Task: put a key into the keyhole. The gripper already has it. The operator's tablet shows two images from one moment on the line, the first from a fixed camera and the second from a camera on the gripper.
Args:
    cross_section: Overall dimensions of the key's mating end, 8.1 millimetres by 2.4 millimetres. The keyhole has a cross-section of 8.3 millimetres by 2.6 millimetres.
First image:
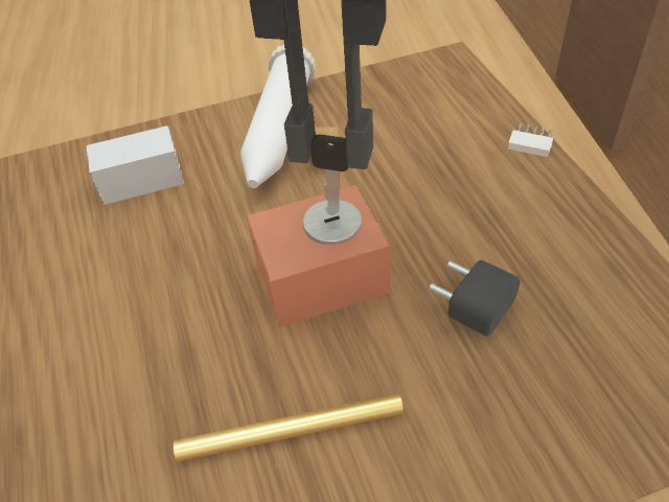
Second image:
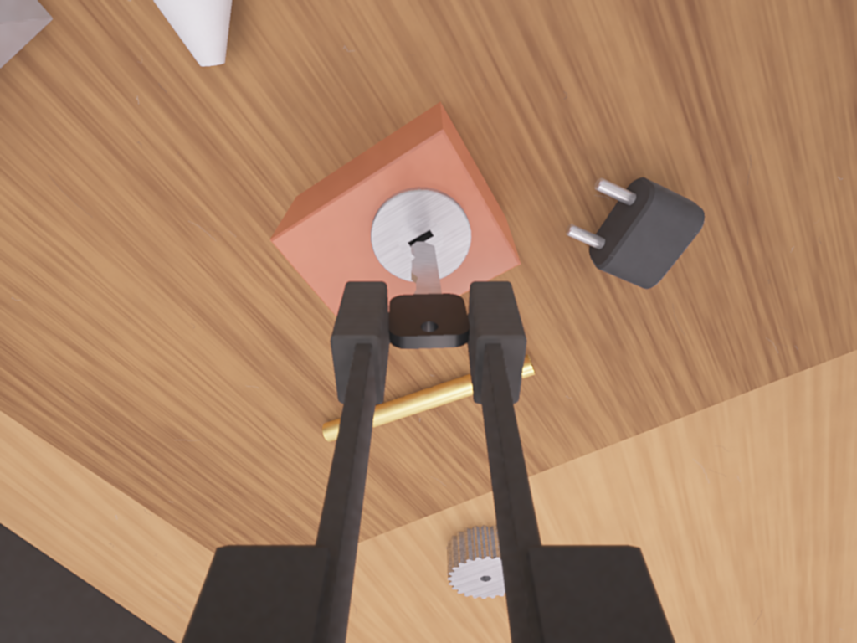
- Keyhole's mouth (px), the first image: [332, 219]
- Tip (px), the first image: [331, 213]
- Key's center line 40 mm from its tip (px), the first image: [330, 154]
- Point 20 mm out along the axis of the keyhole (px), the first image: [329, 191]
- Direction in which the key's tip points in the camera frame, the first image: [0.01, 0.66, 0.75]
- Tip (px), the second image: [420, 245]
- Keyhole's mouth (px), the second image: [420, 239]
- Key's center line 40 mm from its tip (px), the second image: [427, 317]
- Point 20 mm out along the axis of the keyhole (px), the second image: [419, 269]
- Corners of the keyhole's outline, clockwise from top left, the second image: [407, 242], [429, 229], [434, 236], [411, 249]
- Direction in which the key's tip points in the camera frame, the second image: [-0.06, -0.55, 0.83]
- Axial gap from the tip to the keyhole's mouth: 4.4 mm
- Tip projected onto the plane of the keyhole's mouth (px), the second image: [420, 239]
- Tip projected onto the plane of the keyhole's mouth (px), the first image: [332, 219]
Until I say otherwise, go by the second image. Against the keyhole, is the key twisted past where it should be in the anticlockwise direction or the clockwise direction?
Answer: clockwise
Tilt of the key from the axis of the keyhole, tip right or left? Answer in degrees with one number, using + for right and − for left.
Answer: -3
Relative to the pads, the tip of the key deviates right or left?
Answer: Left
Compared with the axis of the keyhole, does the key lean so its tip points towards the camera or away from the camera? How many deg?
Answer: Away, 1 degree
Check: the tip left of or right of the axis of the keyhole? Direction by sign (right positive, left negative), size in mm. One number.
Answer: 0.0
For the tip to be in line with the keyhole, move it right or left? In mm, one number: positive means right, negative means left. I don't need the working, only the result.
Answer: 0.0
